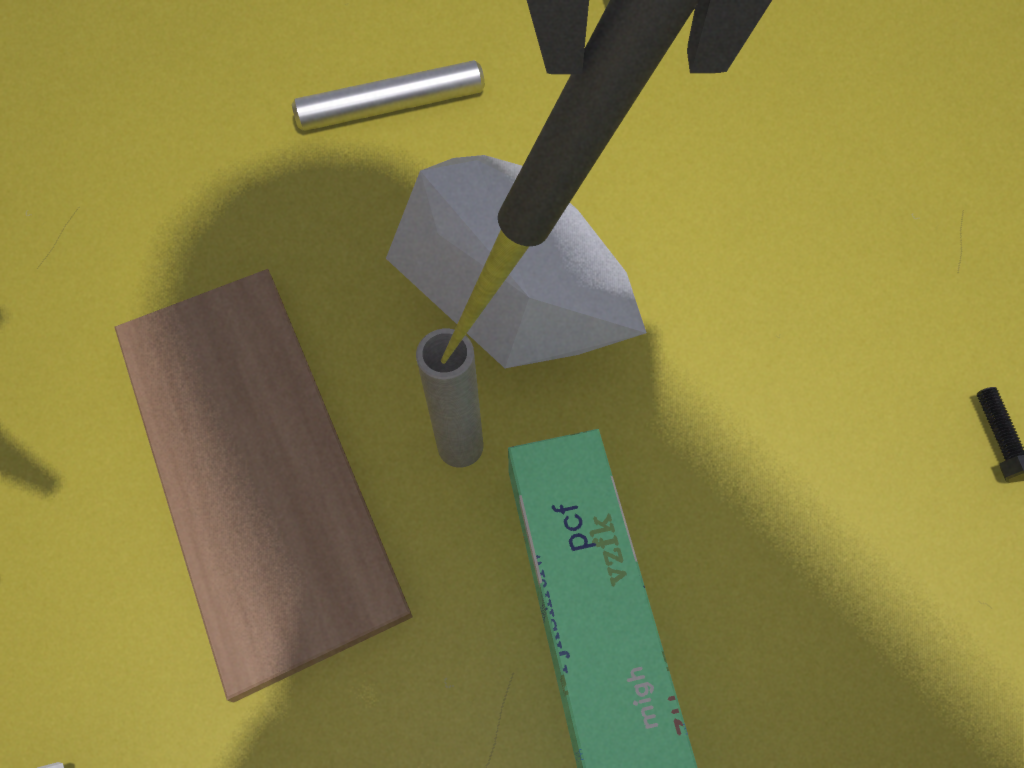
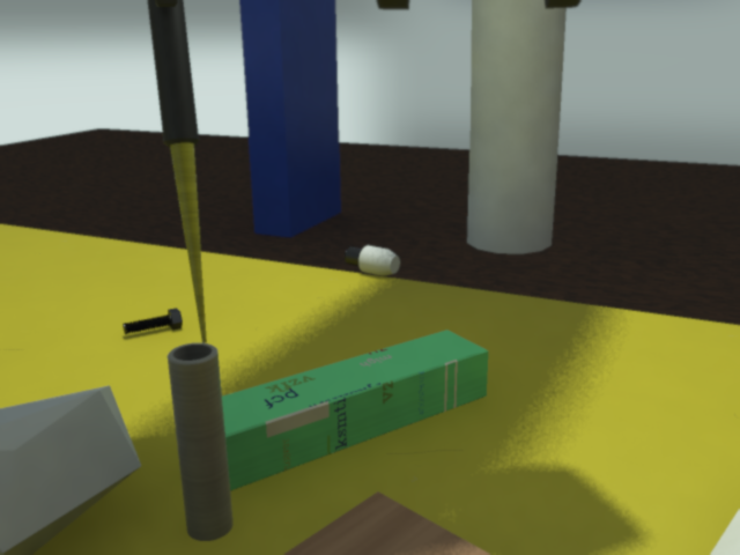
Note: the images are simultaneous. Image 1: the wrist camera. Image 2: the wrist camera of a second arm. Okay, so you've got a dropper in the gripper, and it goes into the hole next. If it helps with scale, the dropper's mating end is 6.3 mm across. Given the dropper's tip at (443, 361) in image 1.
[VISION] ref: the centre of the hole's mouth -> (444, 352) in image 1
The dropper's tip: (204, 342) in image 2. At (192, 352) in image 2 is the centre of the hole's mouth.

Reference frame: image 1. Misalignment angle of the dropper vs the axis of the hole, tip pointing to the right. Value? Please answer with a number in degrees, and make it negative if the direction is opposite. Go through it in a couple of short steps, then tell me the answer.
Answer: Tip at (443, 361)
50 mm back along its center line: (513, 240)
If it were straight, that would be at (419, 227)
The difference has a component of 90.0 px to the right
At about 5.62 px/mm, that's 90.0 / 5.62 = 16.0 mm
Its top leans asin(16.0 / 50) = 19° that way, so its tip points to the left
Answer: -19
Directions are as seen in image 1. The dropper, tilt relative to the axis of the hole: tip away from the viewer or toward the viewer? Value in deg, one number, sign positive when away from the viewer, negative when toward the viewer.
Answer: +5
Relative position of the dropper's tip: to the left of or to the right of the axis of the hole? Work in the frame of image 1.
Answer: Left
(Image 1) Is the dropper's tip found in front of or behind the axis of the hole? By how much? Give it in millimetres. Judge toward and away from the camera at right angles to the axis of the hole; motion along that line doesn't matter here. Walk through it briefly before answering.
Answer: Image 1: tip at (443, 361), hole at (444, 352)
Image 2: tip at (204, 342), hole at (192, 352)
Let g be the gap along the axis, d the offset away from image 1's camera, and s the offset to the right in image 1
s ≈ -0.7 mm
In image 1 it looks -1.8 mm out along the axis: 0.49 g + 0.87 d = -1.8
In image 2 it looks 2.2 mm out along the axis: 0.91 g - 0.12 d + 0.39 s = 2.2
Solving: g = 2.3 mm, d = -3.4 mm
Answer: In front, 3.4 mm
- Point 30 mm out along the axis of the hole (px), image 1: (432, 281)
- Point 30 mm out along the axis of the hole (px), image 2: (182, 247)
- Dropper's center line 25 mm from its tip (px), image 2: (194, 252)
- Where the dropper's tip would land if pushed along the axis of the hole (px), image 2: (205, 350)
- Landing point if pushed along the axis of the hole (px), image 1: (444, 365)
